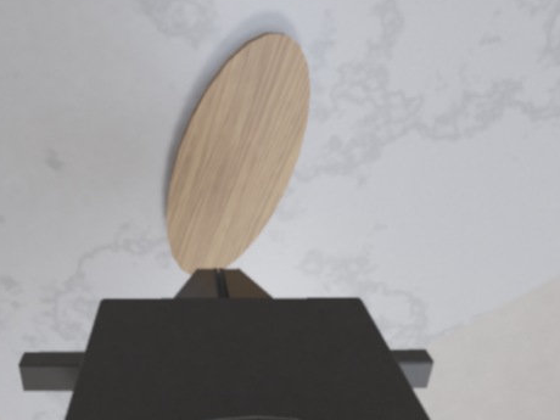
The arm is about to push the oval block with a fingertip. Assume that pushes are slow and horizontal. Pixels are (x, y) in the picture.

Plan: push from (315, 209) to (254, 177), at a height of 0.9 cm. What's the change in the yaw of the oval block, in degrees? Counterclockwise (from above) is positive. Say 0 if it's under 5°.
0
